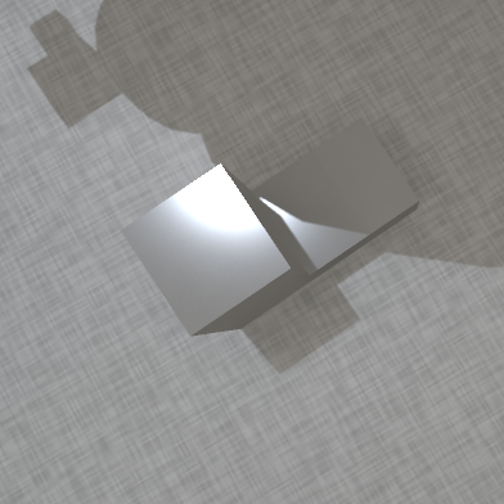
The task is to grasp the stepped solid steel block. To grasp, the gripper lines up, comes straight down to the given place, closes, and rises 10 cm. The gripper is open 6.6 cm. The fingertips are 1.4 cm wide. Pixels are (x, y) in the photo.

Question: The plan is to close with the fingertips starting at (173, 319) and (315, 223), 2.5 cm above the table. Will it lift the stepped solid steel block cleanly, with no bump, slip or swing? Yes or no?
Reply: Yes
